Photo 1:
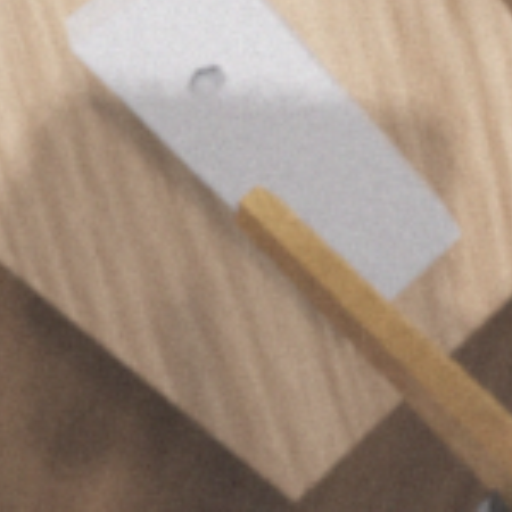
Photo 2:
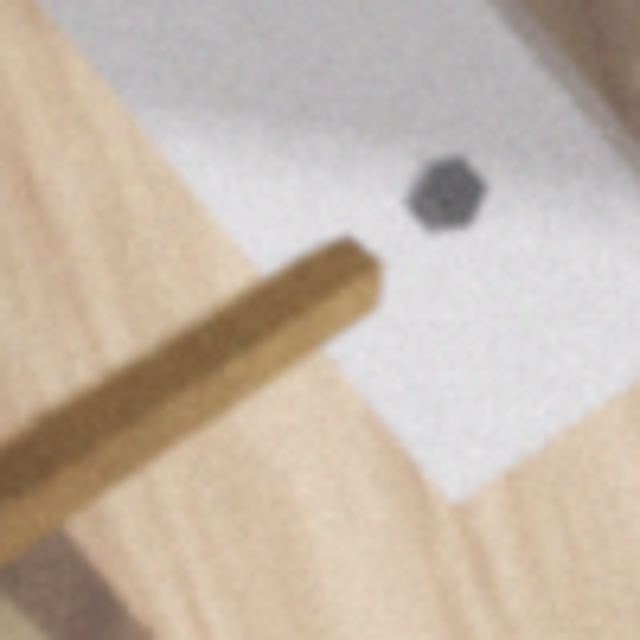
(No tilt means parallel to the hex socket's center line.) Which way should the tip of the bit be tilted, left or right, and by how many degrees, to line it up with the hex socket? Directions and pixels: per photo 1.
Right, 15 degrees
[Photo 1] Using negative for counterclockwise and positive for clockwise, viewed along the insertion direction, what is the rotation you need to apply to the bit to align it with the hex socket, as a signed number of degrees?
+14°
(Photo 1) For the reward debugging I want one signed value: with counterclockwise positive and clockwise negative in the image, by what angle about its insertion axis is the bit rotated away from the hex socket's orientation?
14°
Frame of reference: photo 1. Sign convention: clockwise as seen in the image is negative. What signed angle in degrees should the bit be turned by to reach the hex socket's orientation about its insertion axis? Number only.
-14
